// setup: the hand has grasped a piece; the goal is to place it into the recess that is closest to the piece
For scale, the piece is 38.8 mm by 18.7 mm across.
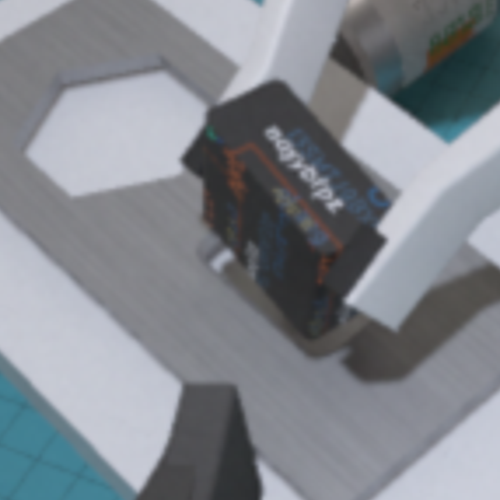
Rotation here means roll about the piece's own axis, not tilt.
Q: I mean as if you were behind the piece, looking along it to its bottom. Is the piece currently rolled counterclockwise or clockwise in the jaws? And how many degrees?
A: 4 deg counterclockwise

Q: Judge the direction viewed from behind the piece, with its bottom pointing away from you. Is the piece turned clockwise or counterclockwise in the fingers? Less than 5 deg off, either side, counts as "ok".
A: ok

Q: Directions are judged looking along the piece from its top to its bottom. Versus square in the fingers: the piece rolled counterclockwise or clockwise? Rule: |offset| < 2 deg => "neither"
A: counterclockwise
